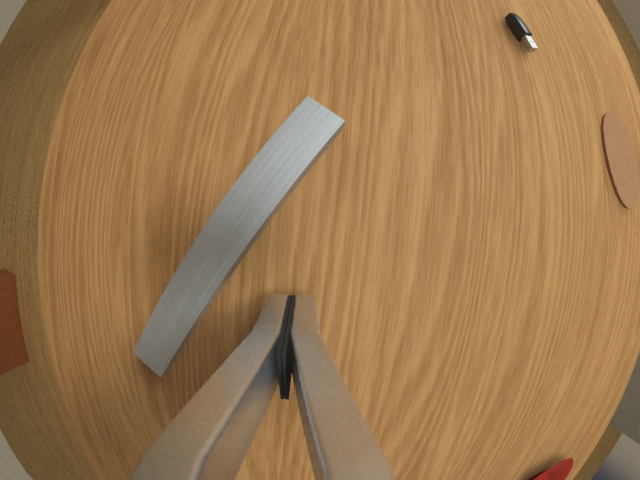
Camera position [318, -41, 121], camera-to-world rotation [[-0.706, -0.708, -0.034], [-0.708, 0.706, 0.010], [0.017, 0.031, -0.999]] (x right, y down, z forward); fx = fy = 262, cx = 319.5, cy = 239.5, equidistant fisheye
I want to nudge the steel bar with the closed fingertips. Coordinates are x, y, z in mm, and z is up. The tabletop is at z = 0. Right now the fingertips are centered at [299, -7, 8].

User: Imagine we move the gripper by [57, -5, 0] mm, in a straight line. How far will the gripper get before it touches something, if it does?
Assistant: About 21 mm
